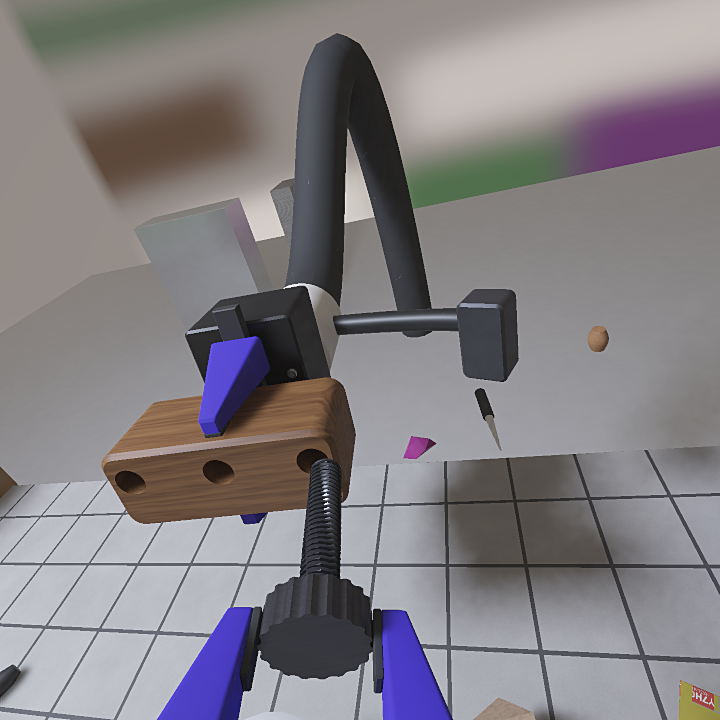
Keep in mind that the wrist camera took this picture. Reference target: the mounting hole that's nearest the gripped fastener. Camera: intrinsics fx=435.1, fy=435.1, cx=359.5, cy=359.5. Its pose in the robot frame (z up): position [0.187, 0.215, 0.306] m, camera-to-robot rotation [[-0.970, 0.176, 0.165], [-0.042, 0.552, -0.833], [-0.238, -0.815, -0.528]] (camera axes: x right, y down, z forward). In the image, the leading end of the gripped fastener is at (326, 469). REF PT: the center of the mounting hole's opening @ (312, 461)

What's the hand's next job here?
Swing the gripped fastener's tail end 5 degrees left, pivoting on its tip. Move the gripped fastener 5.7 mm left and 2.6 mm away from the camera. Then slide it straight in.
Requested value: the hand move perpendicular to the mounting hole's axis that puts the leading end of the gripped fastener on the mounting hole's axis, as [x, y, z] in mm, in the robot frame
[6.3, 0.0, 0.1]
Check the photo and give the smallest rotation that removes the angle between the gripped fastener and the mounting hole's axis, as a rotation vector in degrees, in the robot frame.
[2, 1, -5]
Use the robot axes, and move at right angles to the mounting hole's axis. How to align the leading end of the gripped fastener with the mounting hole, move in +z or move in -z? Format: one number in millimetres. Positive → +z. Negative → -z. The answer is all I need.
0.1
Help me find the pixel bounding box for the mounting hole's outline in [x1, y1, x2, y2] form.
[296, 448, 329, 474]
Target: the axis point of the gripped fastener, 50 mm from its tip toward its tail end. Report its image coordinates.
(318, 596)
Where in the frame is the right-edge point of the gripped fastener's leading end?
(341, 471)
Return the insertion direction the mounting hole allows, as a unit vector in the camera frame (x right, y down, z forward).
[0.07, -0.46, 0.89]
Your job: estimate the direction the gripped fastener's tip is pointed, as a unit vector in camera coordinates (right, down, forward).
[-0.03, -0.48, 0.88]
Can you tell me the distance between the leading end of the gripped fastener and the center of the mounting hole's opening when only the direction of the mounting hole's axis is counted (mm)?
5.7 mm
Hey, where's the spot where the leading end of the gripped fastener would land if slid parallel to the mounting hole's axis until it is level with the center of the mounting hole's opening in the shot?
(328, 459)
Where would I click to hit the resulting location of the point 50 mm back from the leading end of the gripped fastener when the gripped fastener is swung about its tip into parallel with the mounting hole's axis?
(301, 594)
